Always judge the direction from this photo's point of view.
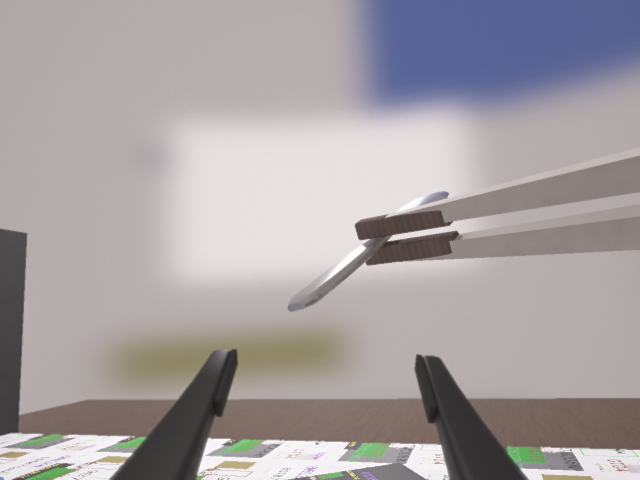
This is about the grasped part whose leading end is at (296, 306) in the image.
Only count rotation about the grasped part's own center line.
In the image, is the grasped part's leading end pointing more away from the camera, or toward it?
toward
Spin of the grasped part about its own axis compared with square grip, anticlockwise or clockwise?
anticlockwise
